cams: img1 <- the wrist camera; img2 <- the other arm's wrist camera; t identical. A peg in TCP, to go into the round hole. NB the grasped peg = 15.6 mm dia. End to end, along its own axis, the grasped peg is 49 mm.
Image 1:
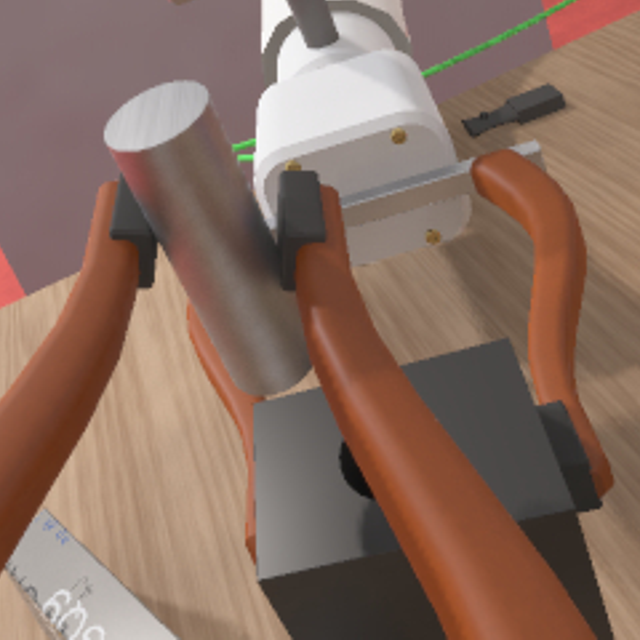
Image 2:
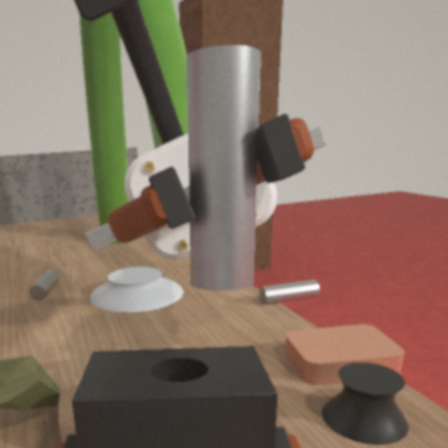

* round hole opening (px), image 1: (384, 452)
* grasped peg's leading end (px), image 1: (273, 353)
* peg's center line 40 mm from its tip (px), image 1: (180, 164)
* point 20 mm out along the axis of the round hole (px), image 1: (350, 374)
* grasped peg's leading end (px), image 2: (221, 282)
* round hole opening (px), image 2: (179, 369)
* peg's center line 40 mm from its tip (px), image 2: (222, 103)
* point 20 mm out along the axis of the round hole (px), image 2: (177, 299)
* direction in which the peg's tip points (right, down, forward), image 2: [0.03, 0.94, 0.34]
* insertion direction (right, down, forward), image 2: [0.03, 0.94, 0.34]
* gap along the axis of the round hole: 25 mm
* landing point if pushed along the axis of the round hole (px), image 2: (221, 373)
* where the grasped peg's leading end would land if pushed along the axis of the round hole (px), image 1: (320, 448)

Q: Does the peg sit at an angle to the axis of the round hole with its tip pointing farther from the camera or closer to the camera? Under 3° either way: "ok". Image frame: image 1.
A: ok

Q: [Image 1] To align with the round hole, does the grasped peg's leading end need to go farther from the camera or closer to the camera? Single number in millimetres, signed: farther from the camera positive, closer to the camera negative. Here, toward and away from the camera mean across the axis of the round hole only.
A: -6

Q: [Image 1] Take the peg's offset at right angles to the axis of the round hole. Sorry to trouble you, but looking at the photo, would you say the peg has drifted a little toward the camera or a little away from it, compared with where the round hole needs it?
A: away

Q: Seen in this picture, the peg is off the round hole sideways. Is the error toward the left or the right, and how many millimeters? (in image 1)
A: Toward the left, 10 mm

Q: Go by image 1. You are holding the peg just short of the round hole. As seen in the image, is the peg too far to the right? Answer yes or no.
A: No
